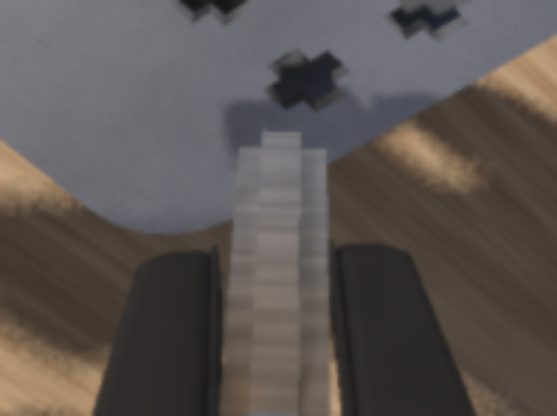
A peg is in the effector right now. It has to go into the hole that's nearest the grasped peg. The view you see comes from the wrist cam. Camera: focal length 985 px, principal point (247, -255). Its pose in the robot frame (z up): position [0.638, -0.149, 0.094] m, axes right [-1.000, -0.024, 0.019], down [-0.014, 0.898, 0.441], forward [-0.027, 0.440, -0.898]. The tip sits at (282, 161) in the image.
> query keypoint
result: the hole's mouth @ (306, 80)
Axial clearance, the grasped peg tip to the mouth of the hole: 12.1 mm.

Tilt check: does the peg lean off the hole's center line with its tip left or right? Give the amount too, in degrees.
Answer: right, 4°
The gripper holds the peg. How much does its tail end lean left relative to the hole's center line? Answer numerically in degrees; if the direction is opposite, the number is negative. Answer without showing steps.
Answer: 4
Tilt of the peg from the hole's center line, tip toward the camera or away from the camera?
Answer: toward
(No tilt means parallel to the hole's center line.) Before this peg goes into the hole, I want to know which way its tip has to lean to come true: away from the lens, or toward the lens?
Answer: Away from the lens
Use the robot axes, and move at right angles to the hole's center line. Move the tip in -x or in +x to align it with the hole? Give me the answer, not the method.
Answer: -x
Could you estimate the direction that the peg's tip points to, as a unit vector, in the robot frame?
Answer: [-0.07, -0.05, -1.00]
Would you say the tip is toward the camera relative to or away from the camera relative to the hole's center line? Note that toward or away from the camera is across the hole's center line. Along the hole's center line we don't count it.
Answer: toward
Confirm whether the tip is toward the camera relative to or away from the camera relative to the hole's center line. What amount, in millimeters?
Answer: toward, 0.9 mm
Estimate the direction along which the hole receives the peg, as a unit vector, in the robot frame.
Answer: [0.00, 0.00, -1.00]
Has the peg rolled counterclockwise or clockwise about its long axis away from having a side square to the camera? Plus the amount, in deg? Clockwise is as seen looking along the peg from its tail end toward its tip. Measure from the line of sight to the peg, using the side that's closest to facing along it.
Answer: counterclockwise, 3°
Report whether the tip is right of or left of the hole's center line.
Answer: left
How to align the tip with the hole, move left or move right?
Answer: right
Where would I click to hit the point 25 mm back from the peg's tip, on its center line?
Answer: (276, 412)
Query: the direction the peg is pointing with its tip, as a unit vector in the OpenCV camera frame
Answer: [0.05, -0.48, 0.87]
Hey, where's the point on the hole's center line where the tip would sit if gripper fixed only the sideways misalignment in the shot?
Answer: (314, 165)
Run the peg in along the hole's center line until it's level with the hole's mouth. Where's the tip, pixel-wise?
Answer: (277, 77)
